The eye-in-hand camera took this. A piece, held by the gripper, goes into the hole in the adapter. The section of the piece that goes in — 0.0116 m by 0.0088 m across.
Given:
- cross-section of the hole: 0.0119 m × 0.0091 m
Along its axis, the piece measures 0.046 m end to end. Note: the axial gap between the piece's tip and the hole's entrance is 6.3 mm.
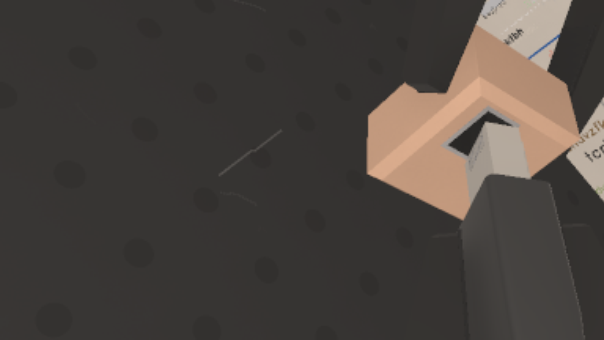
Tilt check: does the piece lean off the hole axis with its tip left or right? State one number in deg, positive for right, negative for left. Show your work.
Tip at (491, 145)
30 mm back along its center line: (514, 282)
If it were straight, that would be at (510, 284)
The difference has a component of 4.4 px right
At about 6.26 px/mm, that's 4.4 / 6.26 = 0.7 mm
Its rear end leans asin(0.7 / 30) = 1° that way, so its tip points left
Answer: -1
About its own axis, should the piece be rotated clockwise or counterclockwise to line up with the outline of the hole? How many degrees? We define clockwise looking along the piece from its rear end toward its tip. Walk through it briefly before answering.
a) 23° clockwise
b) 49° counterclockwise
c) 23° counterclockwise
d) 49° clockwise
Across its tip, its midline runs from (469, 141) to (512, 148)
Matched to the hole, that would run from (474, 135) to (507, 154)
So it's rolled about 23° counterclockwise
Answer: a
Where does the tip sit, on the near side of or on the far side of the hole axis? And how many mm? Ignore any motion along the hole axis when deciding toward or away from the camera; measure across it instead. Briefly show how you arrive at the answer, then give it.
Tip at (491, 145), hole at (480, 135)
Gap along the axis ≈ 6.3 mm
Pushed straight in, it lands at (487, 121)
Its miss has a component of 13.0 px to the near side
Scale that way ≈ 3.52 px/mm
Offset = 13.0 / 3.52 = 3.7 mm
Answer: Near side, 3.7 mm
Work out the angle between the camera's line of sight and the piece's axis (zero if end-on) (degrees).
47°
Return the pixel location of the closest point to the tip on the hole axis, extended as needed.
(483, 159)
